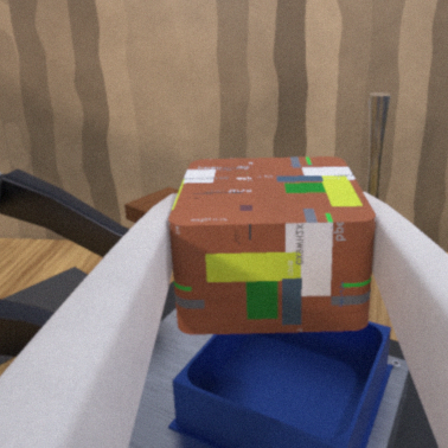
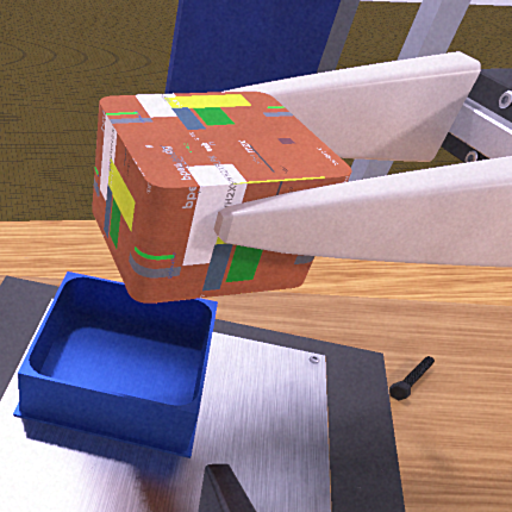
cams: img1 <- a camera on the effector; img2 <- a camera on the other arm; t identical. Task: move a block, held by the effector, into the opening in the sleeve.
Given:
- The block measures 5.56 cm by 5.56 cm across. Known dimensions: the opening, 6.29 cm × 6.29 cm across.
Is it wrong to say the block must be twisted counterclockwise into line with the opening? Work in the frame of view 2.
Yes
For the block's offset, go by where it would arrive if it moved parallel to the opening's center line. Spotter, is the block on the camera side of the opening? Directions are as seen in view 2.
Yes
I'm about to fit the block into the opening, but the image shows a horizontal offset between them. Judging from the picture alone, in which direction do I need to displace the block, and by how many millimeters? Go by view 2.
Left, 17.1 mm.
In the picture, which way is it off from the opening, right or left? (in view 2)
right
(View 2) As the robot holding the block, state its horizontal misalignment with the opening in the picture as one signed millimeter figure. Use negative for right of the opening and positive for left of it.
-17.1 mm
